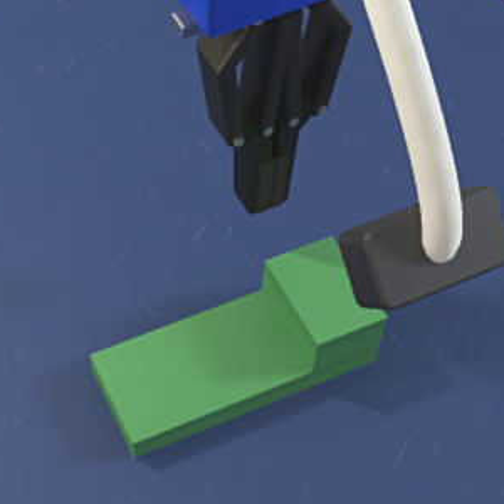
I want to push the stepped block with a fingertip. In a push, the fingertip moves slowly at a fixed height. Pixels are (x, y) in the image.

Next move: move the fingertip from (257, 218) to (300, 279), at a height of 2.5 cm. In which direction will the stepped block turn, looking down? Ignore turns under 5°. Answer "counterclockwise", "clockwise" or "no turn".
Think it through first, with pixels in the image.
In the image, it goes mostly down.
The center of mass is at (261, 341). Projected to the push's height, it's at (262, 329).
The push's line passes right of the center of mass.
Pushing down, right of the center of mass, turns it clockwise.
Answer: clockwise
